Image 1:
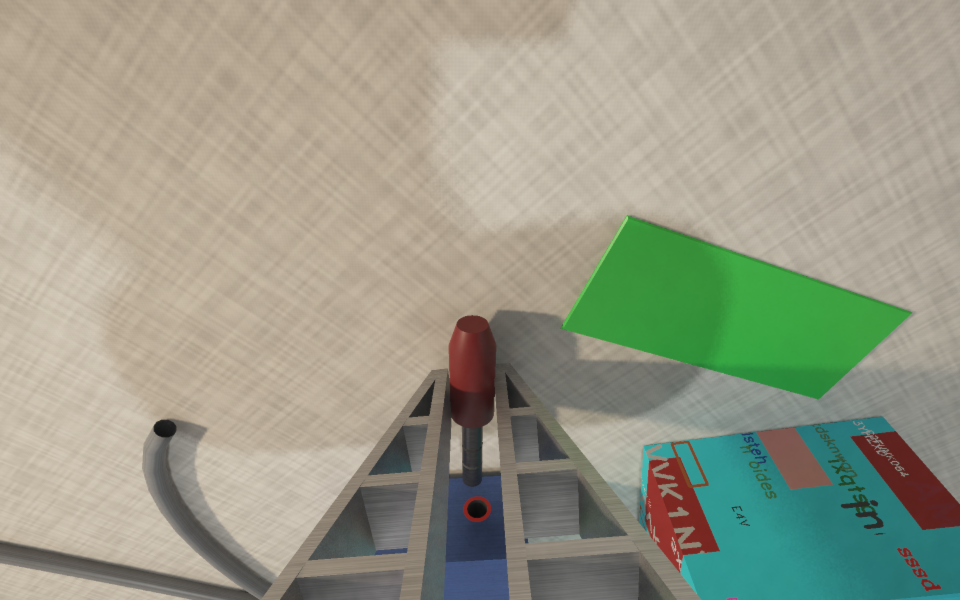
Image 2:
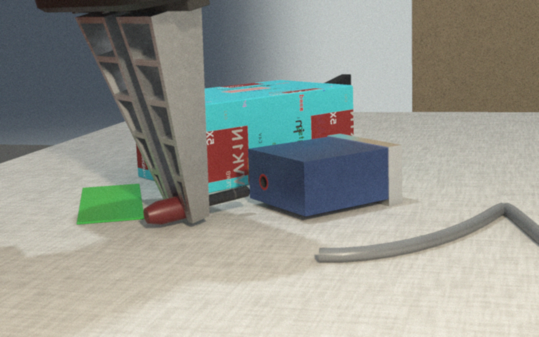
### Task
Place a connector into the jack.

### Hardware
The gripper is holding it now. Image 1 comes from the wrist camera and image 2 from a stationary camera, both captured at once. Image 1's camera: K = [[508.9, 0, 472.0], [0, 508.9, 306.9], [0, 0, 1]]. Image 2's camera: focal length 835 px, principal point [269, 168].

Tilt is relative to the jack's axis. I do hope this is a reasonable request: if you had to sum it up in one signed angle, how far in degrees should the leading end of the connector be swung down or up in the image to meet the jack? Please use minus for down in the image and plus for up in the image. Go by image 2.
-3°

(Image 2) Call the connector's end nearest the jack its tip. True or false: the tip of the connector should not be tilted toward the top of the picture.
True

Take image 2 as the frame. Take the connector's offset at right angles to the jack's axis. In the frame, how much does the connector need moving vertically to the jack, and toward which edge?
3.3 mm, toward the top edge

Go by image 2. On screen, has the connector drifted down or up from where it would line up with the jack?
Down

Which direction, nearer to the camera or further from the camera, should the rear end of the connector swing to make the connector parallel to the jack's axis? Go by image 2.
nearer

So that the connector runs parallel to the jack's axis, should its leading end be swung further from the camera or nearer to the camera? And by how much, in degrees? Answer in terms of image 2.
further, 4°
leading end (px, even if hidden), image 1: [472, 480]
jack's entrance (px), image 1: [477, 508]
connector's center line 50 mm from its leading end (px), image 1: [472, 357]
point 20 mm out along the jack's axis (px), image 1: [473, 472]
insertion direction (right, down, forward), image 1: [0.06, 0.80, 0.60]
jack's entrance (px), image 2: [263, 182]
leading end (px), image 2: [248, 190]
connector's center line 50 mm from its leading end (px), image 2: [165, 211]
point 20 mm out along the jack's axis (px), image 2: [233, 187]
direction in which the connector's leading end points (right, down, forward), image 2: [0.86, -0.20, 0.47]
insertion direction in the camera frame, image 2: [0.83, -0.14, 0.53]
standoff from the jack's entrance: 11.1 mm
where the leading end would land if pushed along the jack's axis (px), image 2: [264, 187]
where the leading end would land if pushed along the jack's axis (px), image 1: [474, 500]

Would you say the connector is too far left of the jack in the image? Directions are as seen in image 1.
Yes

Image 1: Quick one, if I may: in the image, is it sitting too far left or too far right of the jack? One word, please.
left
